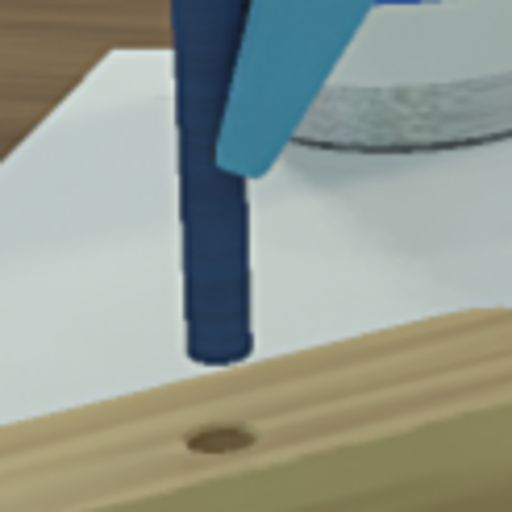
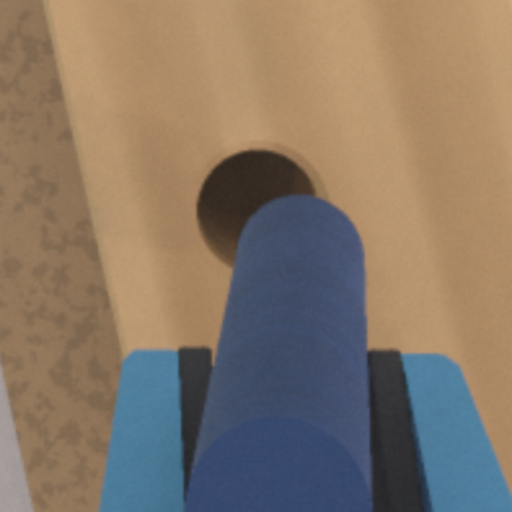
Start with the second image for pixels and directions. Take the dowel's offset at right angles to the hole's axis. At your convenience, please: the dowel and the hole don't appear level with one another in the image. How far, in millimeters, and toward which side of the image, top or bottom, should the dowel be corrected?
Toward the top, 0.9 mm
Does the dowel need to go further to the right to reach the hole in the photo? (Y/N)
N
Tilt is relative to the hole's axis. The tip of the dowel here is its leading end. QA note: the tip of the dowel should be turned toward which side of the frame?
Left
